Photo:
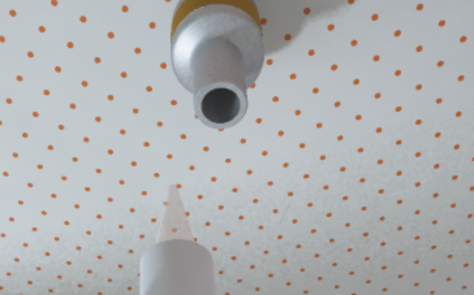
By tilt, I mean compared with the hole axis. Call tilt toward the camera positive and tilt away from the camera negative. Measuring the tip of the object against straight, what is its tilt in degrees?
+3.9°

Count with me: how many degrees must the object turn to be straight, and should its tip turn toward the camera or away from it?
3.9 degrees, away from the camera.

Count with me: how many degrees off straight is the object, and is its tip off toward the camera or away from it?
3.9 degrees, toward the camera.

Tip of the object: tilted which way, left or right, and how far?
2.3° to the left

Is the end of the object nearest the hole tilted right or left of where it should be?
left

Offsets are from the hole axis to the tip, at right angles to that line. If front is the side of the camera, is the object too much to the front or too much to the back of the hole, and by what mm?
Too much to the front, 8.0 mm.

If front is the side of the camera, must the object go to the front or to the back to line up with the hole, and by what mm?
To the back, 8.0 mm.

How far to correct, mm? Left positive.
-10.4 mm

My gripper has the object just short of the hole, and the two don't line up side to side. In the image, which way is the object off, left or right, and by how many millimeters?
Left, 10.4 mm
